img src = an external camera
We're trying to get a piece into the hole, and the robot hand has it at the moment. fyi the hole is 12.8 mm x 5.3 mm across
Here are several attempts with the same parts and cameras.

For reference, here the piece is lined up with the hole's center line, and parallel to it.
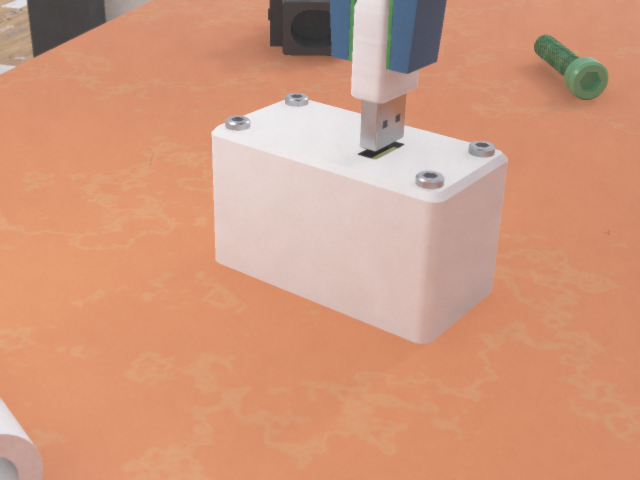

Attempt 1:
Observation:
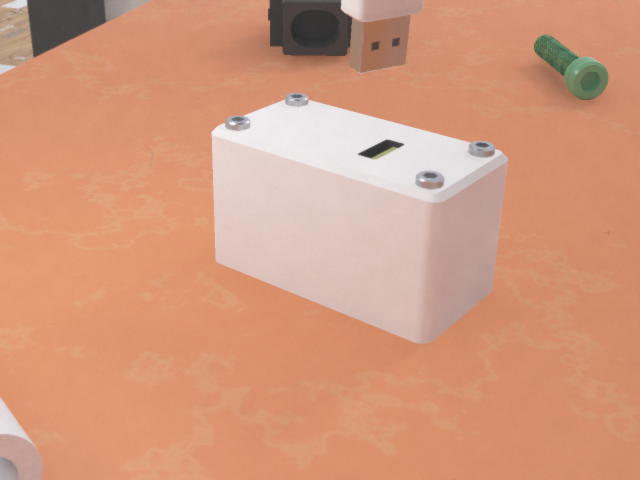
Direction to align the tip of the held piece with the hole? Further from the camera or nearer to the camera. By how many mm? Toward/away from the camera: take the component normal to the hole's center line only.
5.9 mm further

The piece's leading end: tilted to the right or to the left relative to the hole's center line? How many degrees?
2.0 degrees left

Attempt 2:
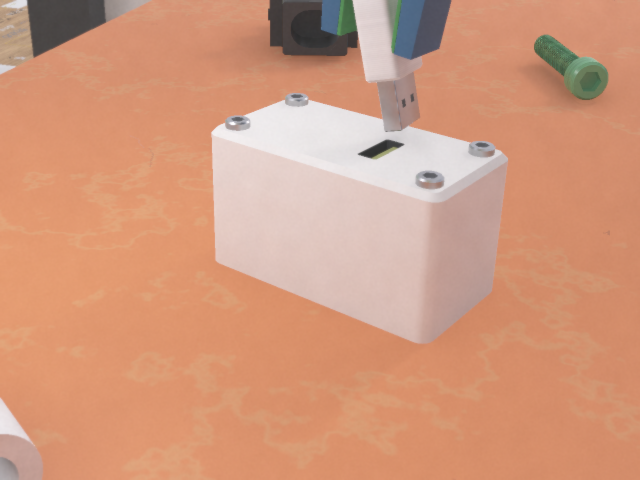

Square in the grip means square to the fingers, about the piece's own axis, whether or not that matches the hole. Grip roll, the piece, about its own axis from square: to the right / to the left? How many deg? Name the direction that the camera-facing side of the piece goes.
10.4 degrees right

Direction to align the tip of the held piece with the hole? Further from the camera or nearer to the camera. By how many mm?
7.1 mm nearer

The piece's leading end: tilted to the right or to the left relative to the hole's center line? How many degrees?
12.3 degrees right

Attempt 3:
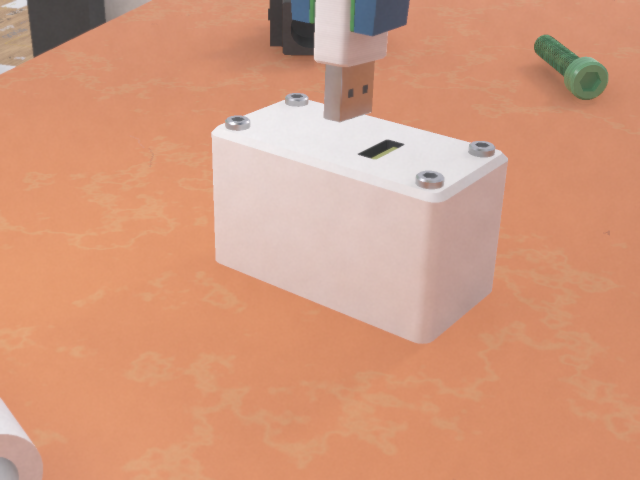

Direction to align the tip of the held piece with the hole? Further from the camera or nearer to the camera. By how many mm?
12.3 mm further

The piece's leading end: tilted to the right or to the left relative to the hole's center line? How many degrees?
0.4 degrees left

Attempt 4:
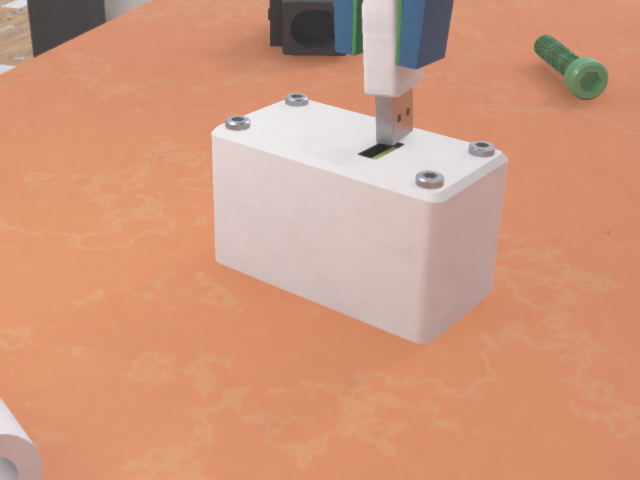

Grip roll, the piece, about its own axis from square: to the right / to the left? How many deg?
9.5 degrees right

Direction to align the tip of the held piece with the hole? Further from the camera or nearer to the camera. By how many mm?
5.8 mm nearer

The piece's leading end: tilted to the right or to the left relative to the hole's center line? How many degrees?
4.4 degrees right

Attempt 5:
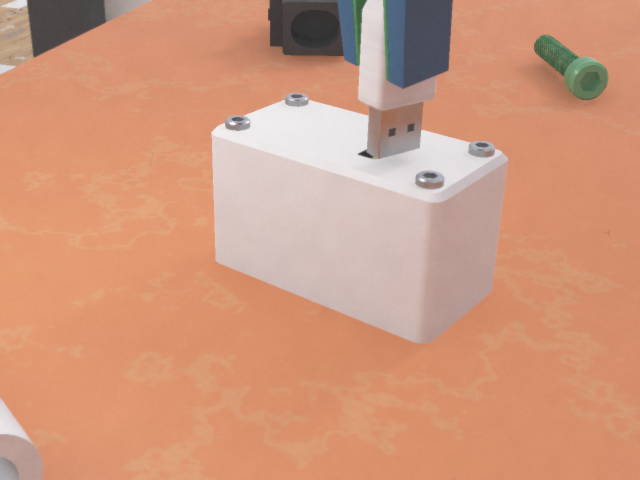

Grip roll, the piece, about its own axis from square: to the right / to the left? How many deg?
0.2 degrees left

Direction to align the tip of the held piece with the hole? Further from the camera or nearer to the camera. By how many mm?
6.5 mm further

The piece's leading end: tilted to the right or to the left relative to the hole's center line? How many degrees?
0.3 degrees left

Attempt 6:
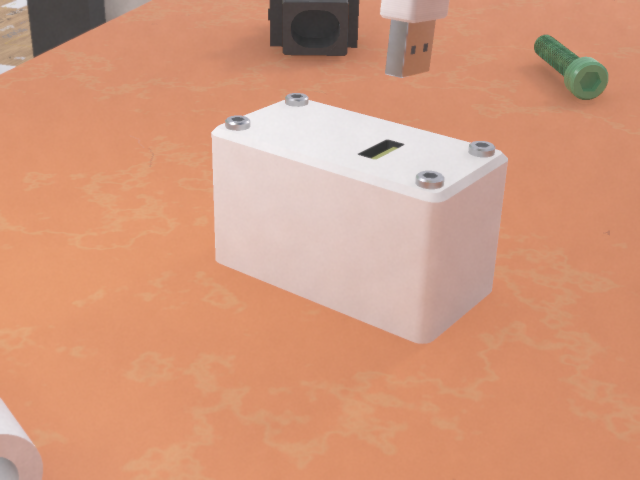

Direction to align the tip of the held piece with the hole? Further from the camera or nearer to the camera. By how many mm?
2.8 mm further

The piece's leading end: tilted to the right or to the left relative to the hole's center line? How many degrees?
3.1 degrees left

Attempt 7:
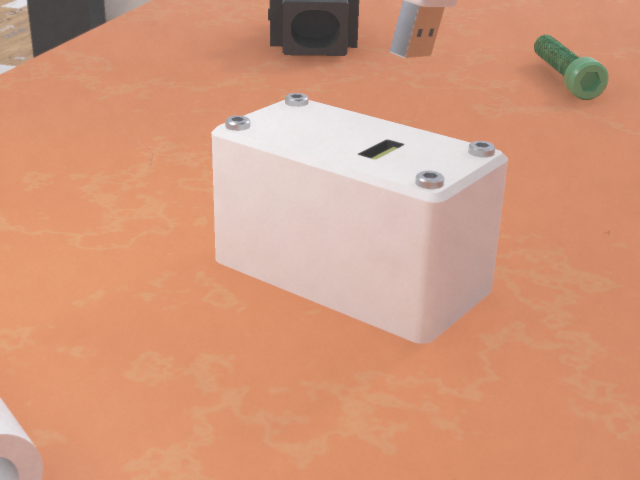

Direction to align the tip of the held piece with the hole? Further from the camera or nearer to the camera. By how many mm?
7.2 mm nearer

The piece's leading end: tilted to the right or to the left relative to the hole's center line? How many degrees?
11.6 degrees left
